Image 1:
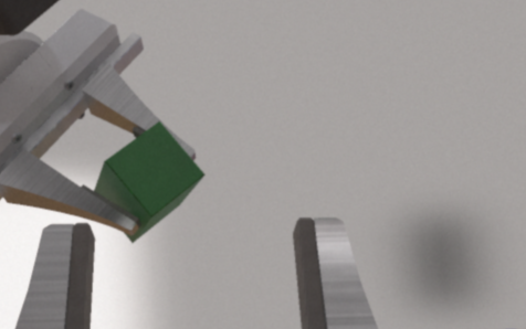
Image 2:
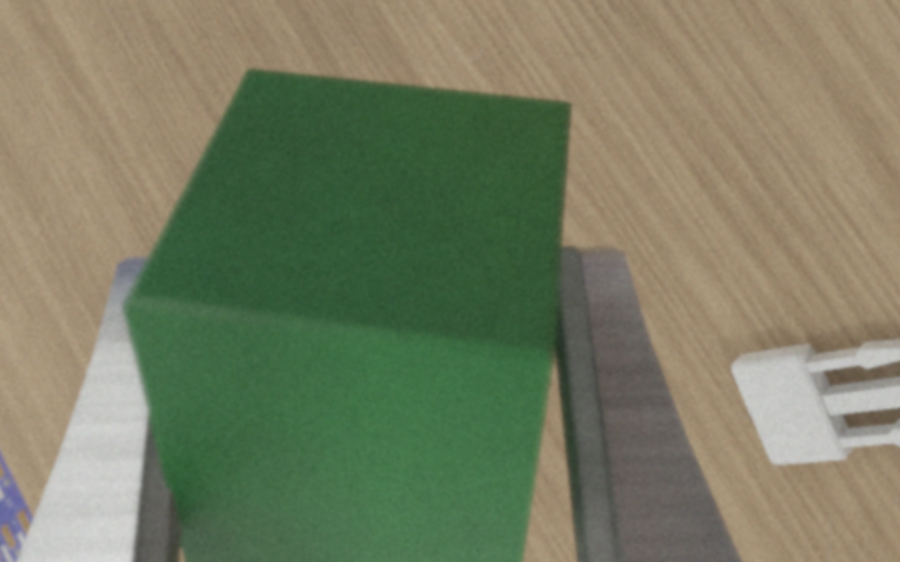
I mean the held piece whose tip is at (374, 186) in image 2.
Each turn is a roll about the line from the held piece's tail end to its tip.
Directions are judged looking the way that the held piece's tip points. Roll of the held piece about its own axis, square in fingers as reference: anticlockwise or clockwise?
Anticlockwise
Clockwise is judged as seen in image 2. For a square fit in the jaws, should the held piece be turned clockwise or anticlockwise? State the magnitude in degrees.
12 degrees anticlockwise
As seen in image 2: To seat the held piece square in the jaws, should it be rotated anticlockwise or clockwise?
Anticlockwise
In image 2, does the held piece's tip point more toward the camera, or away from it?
Toward
